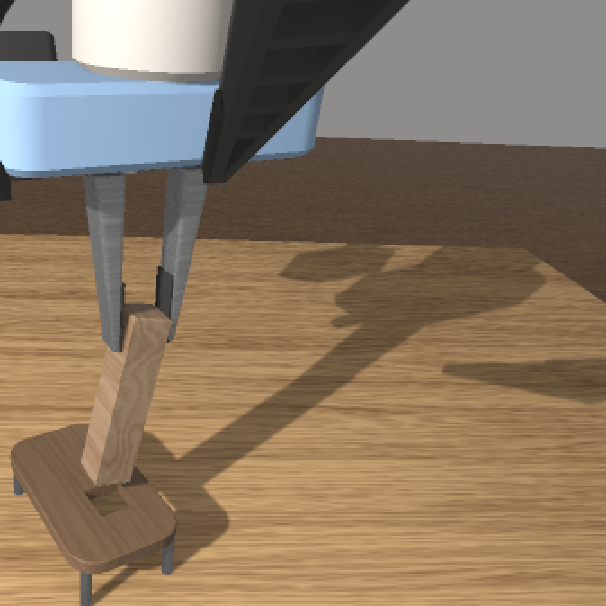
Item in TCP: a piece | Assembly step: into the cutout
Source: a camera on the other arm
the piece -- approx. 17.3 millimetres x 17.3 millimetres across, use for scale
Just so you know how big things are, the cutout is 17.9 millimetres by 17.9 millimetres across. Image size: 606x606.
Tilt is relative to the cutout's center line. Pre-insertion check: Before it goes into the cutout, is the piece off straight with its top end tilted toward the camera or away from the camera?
Its top end is tilted 6° away from the camera.

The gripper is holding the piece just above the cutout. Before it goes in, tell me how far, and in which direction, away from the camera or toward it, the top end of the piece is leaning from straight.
6 degrees, away from the camera

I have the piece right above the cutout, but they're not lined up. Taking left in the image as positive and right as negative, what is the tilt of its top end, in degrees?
-10°

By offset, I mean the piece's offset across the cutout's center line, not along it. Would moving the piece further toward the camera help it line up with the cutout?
Yes

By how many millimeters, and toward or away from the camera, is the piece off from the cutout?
4.6 mm away from the camera.
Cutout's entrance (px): (109,498)
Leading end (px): (104,473)
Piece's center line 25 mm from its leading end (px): (116,427)
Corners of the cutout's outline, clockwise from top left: (83,492), (118,480), (136,504), (101,517)
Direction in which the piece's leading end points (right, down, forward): [-0.22, 0.90, 0.37]
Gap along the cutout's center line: 10.3 mm
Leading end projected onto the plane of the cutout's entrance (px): (104,490)
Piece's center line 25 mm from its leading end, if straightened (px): (106,429)
